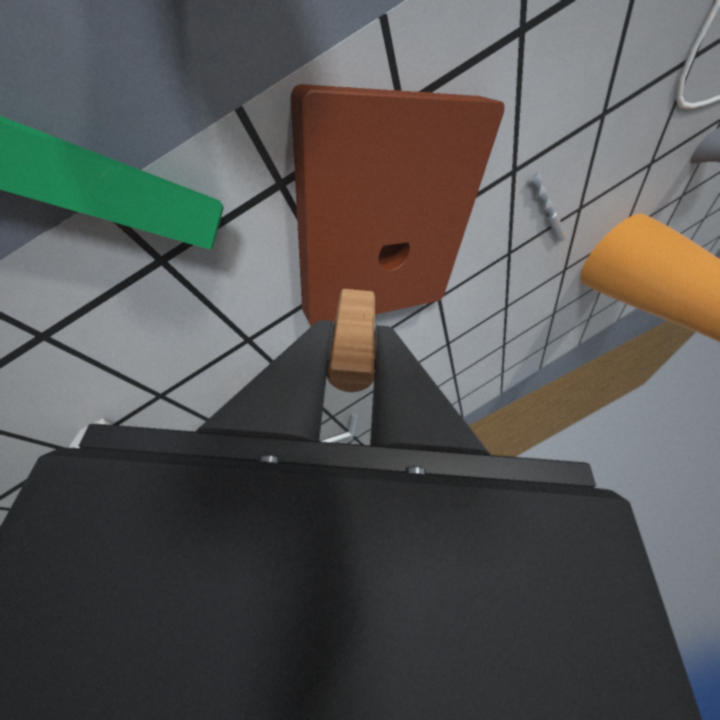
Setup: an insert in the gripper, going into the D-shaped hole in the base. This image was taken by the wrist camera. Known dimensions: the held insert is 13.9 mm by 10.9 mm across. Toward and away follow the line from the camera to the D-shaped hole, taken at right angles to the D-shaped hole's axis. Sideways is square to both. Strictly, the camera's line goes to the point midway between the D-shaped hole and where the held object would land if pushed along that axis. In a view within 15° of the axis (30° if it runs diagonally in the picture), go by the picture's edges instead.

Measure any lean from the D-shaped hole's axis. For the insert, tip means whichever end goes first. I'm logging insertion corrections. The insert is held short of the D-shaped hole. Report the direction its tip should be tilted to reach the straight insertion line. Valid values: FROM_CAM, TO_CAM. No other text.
TO_CAM

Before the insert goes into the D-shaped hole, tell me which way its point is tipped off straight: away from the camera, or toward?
Away

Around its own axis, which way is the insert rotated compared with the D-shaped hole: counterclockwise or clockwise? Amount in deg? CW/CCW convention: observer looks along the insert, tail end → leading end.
0°
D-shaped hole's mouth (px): (394, 254)
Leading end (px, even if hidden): (357, 298)
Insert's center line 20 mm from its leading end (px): (354, 330)
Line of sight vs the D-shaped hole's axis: 42°
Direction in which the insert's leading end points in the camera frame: [0.04, -0.70, 0.71]
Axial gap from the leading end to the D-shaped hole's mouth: 0.0157 m
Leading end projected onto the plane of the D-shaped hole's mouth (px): (341, 277)
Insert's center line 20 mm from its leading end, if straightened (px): (380, 329)
